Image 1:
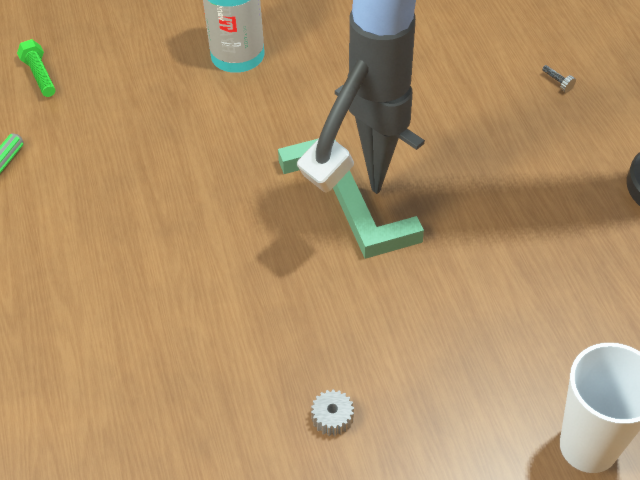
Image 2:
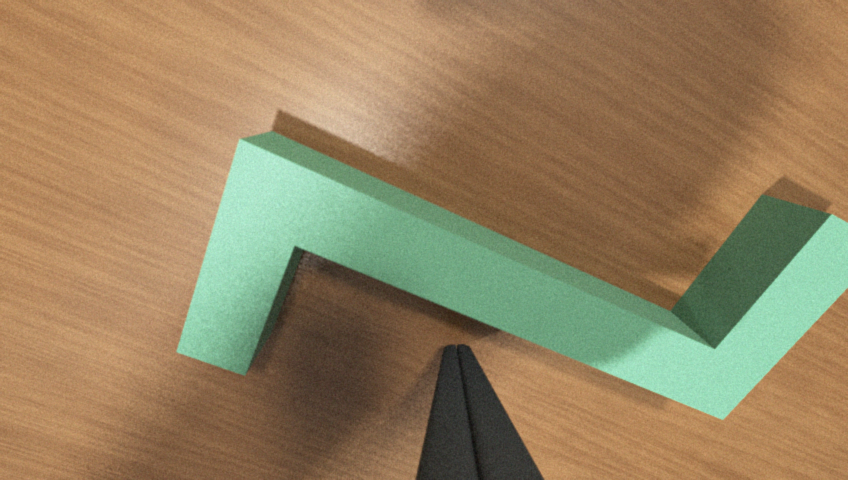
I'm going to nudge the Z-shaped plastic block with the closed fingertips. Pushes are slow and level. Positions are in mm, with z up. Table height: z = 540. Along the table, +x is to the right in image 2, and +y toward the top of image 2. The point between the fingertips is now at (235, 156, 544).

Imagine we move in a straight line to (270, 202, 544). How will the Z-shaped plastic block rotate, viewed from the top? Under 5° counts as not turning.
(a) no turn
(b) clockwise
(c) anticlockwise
c

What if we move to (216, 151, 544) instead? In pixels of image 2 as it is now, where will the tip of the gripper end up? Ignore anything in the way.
(398, 361)
